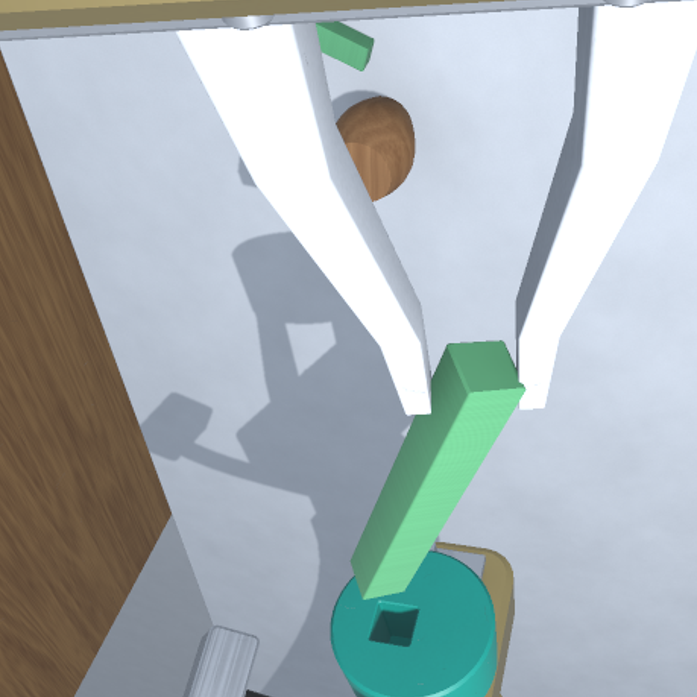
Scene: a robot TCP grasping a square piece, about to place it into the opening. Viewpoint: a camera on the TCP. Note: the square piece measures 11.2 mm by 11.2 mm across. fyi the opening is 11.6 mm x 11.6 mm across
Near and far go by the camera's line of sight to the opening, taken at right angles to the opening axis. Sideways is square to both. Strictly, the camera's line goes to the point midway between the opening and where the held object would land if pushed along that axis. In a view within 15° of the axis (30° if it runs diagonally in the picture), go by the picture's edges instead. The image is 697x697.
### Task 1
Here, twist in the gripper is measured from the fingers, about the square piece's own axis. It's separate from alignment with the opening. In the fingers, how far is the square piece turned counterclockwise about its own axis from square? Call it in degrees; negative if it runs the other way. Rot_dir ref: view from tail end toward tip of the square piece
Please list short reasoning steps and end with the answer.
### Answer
Across its tip, its midline runs from x=357, y=580 to x=396, y=572
Square in the fingers, that would run from x=356, y=573 to x=397, y=578
So it's rolled about 20° counterclockwise
Final answer: 20
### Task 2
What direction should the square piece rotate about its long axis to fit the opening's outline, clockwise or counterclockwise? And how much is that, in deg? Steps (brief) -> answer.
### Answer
Across its tip, its midline runs from x=357, y=580 to x=396, y=572
Matched to the opening, that would run from x=357, y=569 to x=396, y=582
So it's rolled about 32° counterclockwise
Final answer: clockwise, 32°
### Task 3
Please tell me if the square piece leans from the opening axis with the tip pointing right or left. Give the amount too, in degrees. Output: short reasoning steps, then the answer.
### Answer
Tip at x=377, y=576
50 mm back along its center line: x=434, y=466
If it were straight, that would be at x=337, y=462
The difference has a component of 90.1 px right
At about 5.07 px/mm, that's 90.1 / 5.07 = 17.8 mm
Its tail end leans asin(17.8 / 50) = 21° that way, so its tip points left
Final answer: left, 21°
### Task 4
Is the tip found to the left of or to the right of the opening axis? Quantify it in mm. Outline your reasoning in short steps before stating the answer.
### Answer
Tip at x=377, y=576, opening at x=393, y=623
Gap along the axis ≈ 29.8 mm
Pushed straight in, it lands at x=393, y=623
Its miss has a component of 0.3 px left
Scale that way ≈ 3.6 px/mm
Offset = 0.3 / 3.6 = 0.1 mm
Final answer: left, 0.1 mm
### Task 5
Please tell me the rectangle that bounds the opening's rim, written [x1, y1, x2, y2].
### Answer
[368, 601, 418, 645]
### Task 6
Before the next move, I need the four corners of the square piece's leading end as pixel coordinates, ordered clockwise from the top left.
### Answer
x=351, y=561, x=390, y=554, x=402, y=590, x=363, y=598
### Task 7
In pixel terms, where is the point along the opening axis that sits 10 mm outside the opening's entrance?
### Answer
x=388, y=608
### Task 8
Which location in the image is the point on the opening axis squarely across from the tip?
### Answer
x=377, y=575
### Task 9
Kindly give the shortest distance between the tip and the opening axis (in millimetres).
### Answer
0.2 mm
